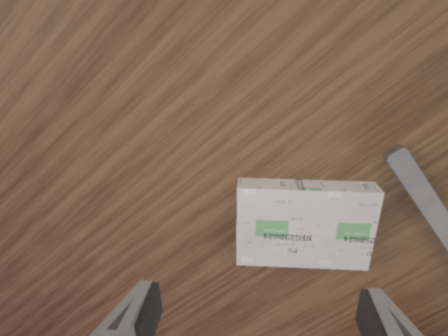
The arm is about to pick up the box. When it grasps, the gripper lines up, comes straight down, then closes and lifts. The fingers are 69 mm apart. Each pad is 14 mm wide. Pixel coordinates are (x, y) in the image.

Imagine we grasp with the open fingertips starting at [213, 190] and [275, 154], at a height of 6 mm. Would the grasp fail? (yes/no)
yes
